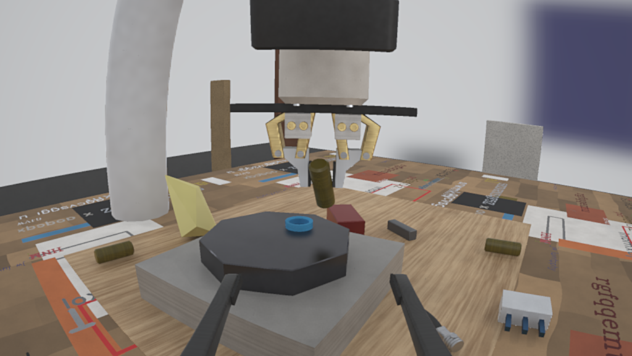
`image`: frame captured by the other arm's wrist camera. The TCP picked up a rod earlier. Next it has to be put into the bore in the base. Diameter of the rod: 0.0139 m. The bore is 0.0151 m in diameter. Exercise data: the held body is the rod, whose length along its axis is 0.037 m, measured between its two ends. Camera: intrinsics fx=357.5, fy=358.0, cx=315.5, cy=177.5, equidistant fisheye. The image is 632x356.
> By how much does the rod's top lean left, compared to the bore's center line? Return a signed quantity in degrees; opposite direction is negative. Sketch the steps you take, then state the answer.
Tip at (326, 202)
30 mm back along its center line: (320, 171)
If it were straight, that would be at (327, 162)
The difference has a component of 7.3 px left
At about 1.45 px/mm, that's 7.3 / 1.45 = 5.0 mm
Its top leans asin(5.0 / 30) = 10° that way, so its tip points right
Answer: 10

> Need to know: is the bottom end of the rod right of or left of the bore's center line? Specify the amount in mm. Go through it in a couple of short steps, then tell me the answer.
Tip at (326, 202), bore at (299, 220)
Gap along the axis ≈ 14.7 mm
Pushed straight in, it lands at (325, 221)
Its miss has a component of 26.4 px right
Scale that way ≈ 1.35 px/mm
Offset = 26.4 / 1.35 = 19.6 mm
Answer: right, 19.6 mm

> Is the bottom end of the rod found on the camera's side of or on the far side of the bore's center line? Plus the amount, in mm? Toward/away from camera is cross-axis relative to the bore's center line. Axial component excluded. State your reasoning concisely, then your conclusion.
Tip at (326, 202), bore at (299, 220)
Gap along the axis ≈ 14.7 mm
Pushed straight in, it lands at (325, 221)
Its miss has a component of 0.9 px towards the camera
Scale that way ≈ 0.46 px/mm
Offset = 0.9 / 0.46 = 2.0 mm
Answer: camera's side, 2.0 mm

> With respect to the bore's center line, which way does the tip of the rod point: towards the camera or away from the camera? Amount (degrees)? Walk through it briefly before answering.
If it were straight, the rod would be seen about 73° from end-on
It's seen about 45° from end-on
Its top leans 73 - 45 = 28° towards the camera, so its tip points away from the camera
Answer: away, 28 degrees

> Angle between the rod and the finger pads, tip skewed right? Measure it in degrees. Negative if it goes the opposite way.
8

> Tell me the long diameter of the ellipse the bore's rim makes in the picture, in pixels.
20 px

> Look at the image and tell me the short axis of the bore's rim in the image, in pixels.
7 px

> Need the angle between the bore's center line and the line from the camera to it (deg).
70 degrees

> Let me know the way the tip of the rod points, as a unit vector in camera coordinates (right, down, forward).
[0.15, 0.74, 0.66]
